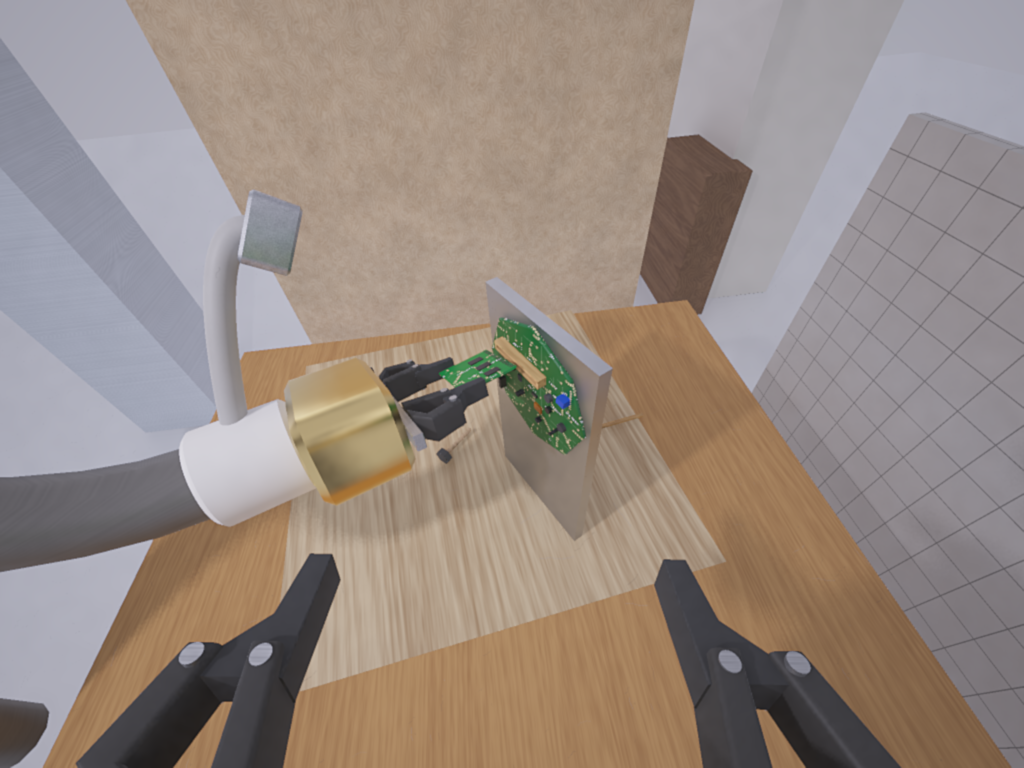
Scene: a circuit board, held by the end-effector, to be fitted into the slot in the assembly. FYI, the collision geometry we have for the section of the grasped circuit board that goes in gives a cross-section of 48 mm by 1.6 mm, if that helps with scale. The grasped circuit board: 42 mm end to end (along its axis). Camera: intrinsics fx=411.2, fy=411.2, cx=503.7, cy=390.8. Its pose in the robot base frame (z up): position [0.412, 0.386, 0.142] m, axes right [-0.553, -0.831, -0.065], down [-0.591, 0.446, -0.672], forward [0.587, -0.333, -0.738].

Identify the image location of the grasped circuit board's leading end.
(500, 357)
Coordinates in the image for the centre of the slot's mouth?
(515, 363)
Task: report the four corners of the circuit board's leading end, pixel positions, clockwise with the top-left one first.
(486, 349), (516, 365), (516, 367), (487, 351)
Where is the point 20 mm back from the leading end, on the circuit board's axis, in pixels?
(477, 369)
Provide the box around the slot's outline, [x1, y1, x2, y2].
[496, 343, 535, 385]
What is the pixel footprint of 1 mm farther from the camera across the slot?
0.5
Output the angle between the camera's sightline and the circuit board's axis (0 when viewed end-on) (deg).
71
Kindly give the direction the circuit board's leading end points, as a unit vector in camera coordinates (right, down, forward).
[0.84, -0.46, 0.30]
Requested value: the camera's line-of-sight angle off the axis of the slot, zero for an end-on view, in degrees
67
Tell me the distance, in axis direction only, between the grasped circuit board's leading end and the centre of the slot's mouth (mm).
5
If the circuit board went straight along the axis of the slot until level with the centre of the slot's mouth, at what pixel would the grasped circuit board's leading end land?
(506, 355)
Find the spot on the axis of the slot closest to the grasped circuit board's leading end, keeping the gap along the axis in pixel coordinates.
(509, 366)
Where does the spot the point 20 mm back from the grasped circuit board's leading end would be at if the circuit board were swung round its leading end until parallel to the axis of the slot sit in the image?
(477, 369)
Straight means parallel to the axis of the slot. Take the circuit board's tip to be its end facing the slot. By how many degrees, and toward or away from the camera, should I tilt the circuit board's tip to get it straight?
2 degrees, away from the camera.
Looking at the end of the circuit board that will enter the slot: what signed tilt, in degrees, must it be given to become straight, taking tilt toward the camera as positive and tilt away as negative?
-2°
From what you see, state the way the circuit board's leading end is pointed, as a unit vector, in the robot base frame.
[-0.02, -1.00, 0.04]
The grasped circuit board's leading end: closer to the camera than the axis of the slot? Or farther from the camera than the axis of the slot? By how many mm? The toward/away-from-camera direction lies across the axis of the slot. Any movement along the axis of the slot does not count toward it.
8 mm farther
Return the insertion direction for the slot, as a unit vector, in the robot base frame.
[0.00, -1.00, 0.00]
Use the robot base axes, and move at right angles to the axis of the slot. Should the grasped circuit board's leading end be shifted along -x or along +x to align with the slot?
-x
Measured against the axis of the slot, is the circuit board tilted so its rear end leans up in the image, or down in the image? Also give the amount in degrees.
1° down
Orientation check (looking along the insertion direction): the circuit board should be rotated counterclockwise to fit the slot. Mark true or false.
False
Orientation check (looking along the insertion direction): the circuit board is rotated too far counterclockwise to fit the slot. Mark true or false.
True
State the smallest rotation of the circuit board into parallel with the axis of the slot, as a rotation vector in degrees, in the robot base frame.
[2, 0, 1]
